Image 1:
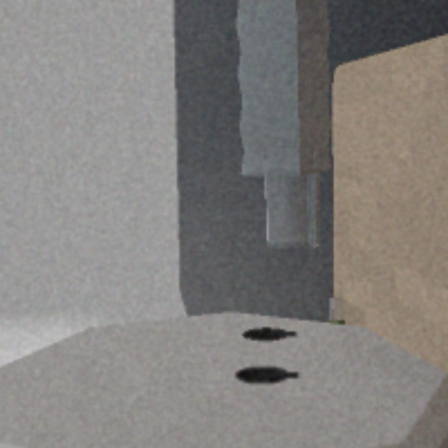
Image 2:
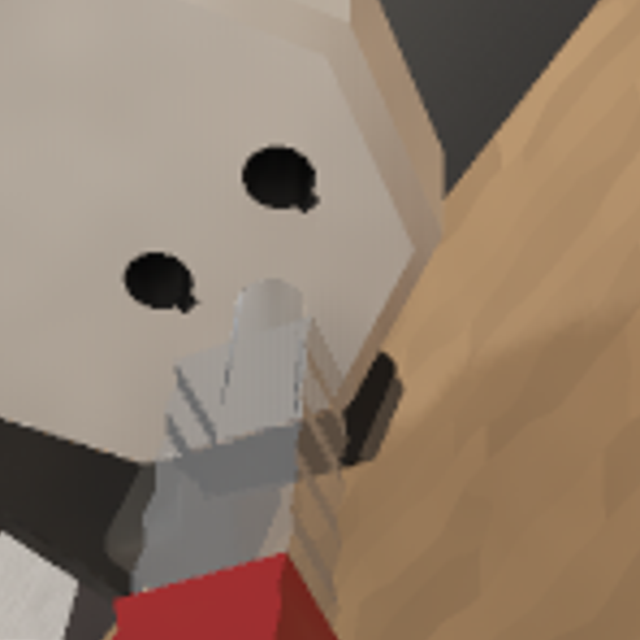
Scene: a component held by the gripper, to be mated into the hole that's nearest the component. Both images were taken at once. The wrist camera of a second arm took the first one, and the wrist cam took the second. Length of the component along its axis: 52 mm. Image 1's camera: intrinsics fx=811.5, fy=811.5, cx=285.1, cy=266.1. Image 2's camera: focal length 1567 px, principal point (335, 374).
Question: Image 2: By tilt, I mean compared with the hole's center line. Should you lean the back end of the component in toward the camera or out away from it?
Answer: away
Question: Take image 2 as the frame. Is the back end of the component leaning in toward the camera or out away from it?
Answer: toward
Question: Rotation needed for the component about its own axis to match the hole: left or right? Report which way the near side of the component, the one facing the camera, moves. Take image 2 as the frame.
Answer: left
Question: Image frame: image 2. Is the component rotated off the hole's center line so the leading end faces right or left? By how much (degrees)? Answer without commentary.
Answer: 0°
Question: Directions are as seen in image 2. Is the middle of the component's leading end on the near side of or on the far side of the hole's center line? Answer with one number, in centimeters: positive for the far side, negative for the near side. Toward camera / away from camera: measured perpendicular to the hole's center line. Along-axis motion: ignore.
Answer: 0.39
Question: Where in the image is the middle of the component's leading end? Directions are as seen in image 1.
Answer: (289, 245)
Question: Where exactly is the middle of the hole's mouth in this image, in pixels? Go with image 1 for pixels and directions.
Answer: (266, 334)
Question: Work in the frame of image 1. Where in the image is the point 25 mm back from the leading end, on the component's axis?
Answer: (284, 28)
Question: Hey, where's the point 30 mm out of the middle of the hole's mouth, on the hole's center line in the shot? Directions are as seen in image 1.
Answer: (264, 89)
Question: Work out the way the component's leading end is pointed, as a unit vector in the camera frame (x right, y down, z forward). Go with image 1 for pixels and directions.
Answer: [0.02, 0.98, 0.18]
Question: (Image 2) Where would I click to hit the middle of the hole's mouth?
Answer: (279, 178)
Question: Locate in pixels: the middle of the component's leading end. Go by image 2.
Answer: (271, 306)
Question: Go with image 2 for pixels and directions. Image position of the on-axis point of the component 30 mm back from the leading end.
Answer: (236, 586)
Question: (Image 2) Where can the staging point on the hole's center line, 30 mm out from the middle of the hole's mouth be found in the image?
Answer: (246, 423)
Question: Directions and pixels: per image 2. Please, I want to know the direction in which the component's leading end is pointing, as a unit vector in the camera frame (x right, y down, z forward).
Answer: [0.04, -0.61, 0.79]
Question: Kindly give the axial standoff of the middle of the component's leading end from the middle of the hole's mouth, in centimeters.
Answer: 1.18 cm
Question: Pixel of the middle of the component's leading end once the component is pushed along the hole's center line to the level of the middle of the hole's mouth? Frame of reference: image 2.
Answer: (282, 219)
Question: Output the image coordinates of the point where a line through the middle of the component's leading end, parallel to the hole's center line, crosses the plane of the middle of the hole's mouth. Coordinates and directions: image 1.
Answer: (289, 340)
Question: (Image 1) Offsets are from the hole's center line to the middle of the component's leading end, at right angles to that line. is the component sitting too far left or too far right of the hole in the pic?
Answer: too far right
